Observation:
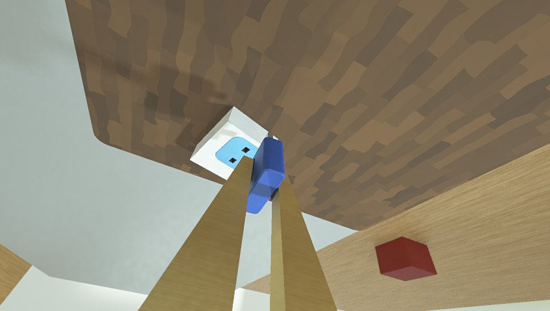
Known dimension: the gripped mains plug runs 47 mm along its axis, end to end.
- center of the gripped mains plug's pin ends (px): x=262, y=146
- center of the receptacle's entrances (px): x=239, y=155
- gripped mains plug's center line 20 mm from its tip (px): x=262, y=164
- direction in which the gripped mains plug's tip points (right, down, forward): [-0.01, -0.66, 0.75]
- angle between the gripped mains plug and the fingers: 12 deg
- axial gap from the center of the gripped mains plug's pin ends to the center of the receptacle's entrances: 18.6 mm
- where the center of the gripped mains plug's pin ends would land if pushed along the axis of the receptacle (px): x=265, y=130
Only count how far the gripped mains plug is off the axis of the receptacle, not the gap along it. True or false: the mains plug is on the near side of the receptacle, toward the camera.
True
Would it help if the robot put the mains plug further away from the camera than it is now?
Yes
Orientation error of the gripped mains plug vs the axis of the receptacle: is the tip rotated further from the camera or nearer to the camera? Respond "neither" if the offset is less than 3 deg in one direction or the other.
further
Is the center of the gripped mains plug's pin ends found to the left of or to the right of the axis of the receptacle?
right
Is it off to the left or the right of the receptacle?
right
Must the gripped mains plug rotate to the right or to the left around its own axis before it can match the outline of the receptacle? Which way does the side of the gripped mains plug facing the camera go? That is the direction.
right
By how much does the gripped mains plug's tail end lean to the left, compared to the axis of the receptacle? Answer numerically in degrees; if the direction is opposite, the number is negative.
-5
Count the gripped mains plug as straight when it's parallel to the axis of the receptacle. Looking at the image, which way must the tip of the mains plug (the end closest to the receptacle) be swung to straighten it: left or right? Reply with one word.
right
